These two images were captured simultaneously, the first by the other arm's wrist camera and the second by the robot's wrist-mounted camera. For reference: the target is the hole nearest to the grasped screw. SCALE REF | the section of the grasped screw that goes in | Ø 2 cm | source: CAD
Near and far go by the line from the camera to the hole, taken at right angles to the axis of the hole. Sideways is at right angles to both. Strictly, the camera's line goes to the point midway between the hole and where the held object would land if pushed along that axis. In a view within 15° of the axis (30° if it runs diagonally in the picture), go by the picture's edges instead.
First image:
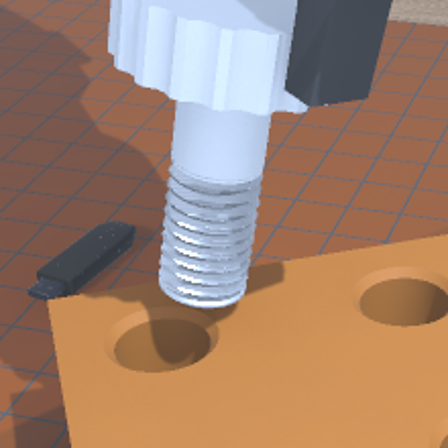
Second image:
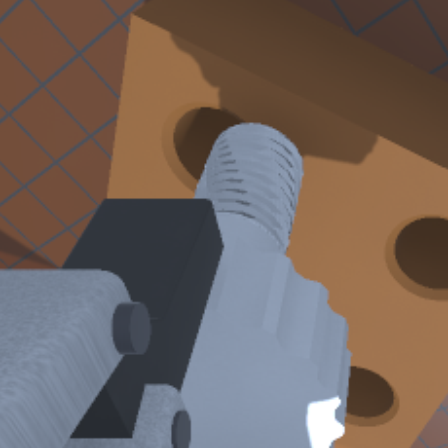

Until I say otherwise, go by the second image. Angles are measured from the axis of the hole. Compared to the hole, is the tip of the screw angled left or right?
Left.

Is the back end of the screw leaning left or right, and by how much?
Right, 11°

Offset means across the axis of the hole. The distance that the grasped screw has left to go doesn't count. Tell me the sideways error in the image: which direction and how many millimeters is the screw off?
Right, 8.1 mm

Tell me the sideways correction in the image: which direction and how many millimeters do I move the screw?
Left, 8.1 mm

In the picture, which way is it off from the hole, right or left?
right

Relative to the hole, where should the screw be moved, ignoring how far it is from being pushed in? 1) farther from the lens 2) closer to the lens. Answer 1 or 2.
1

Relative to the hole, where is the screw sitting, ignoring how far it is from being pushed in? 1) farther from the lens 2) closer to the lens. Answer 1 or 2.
2

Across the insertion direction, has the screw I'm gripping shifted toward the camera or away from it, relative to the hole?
It has shifted toward the camera.
